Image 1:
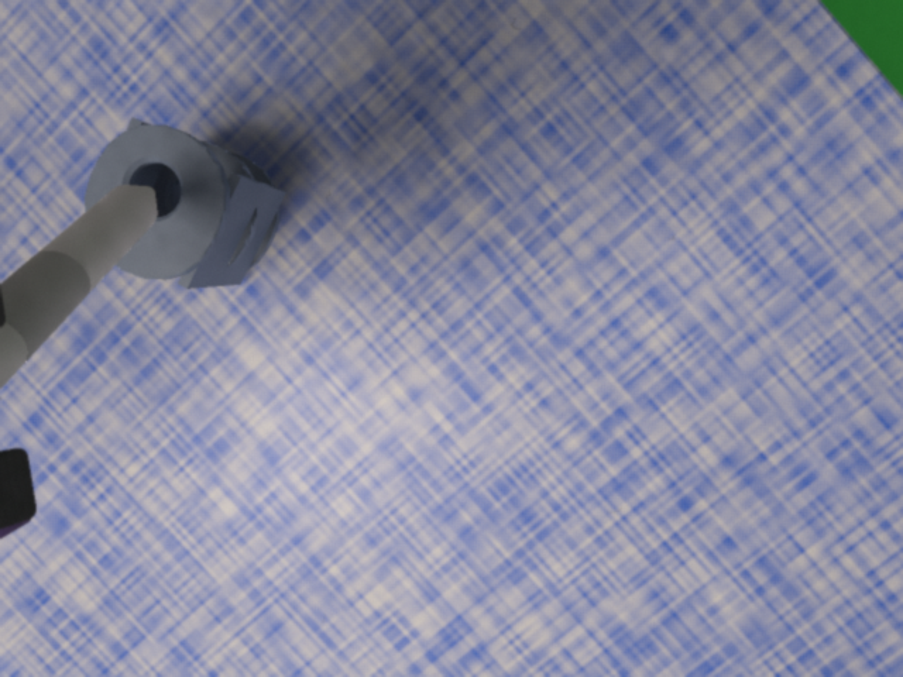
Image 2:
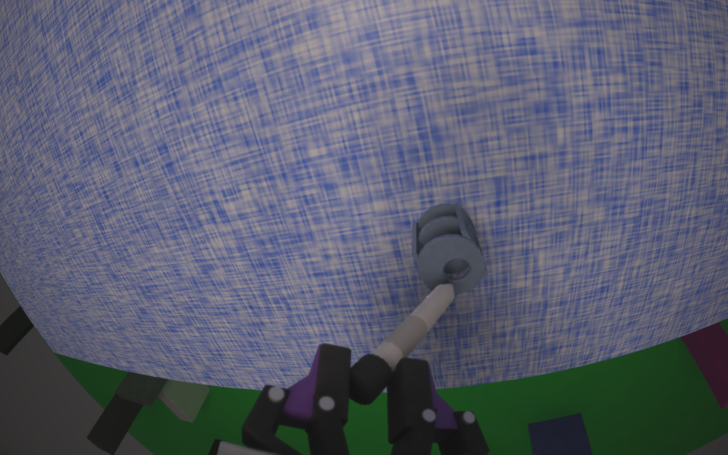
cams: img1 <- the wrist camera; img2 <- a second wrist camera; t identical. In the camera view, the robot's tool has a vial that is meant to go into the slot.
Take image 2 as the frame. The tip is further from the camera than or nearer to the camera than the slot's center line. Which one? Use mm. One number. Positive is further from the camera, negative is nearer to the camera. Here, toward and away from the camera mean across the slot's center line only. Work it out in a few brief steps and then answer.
Image 2: tip at [450, 286], slot at [456, 270]
Image 1: tip at [149, 192], slot at [152, 189]
Let g be the gap along the axis, d the offset away from image 2's camera, and s the offset to the right in image 2
s ≈ -4.5 mm
In image 2 it looks 7.7 mm out along the axis: 0.59 g + 0.81 d + 0.02 s = 7.7
In image 1 it looks 0.7 mm out along the axis: 0.49 g - 0.5 d + 0.72 s = 0.7
Solving: g = 10.2 mm, d = 2.2 mm
Answer: 2.2
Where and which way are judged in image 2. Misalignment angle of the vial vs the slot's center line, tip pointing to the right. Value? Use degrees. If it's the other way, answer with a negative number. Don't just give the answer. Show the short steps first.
Tip at [450, 286]
50 mm back along its center line: [410, 333]
If it were straight, that would be at [458, 357]
The difference has a component of 44.3 px to the left
At about 2.33 px/mm, that's 44.3 / 2.33 = 19.0 mm
Its tail end leans asin(19.0 / 50) = 22° that way, so its tip points to the right
Answer: 22
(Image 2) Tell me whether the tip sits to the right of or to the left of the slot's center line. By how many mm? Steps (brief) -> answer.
Tip at [450, 286], slot at [456, 270]
Gap along the axis ≈ 10.3 mm
Pushed straight in, it lands at [449, 275]
Its miss has a component of 8.0 px to the left
Scale that way ≈ 1.75 px/mm
Offset = 8.0 / 1.75 = 4.6 mm
Answer: left, 4.6 mm
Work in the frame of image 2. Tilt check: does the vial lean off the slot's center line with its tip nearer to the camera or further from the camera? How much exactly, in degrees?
further, 16°
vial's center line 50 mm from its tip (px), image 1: [44, 291]
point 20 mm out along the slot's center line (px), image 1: [107, 179]
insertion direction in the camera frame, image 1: [0.07, -0.11, 0.99]
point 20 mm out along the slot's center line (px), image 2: [460, 293]
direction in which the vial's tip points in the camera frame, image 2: [0.55, -0.26, 0.79]
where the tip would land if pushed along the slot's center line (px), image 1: [169, 196]
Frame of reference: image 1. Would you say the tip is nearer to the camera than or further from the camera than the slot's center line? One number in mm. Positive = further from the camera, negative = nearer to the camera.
-4.9
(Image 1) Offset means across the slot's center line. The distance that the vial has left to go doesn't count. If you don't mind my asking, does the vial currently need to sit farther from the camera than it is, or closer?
farther
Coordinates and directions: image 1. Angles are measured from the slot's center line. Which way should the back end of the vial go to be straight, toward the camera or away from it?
Away from the camera, by 10°.
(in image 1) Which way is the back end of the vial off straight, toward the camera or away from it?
Toward the camera, by 10°.
